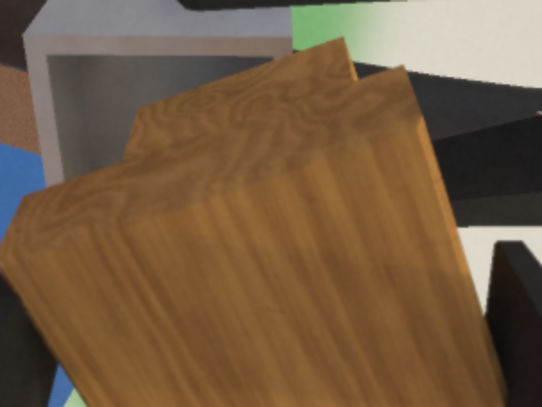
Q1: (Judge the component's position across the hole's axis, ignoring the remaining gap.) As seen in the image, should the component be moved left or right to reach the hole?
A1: Left
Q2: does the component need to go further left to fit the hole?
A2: yes
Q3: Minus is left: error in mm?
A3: 18 mm
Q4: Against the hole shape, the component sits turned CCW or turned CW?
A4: CCW
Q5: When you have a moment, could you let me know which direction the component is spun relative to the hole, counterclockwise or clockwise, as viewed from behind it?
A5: Counterclockwise
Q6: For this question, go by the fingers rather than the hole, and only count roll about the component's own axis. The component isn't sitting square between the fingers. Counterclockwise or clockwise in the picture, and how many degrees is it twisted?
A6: Counterclockwise, 20°
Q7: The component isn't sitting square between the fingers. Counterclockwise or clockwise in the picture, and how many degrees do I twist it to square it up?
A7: Clockwise, 20°
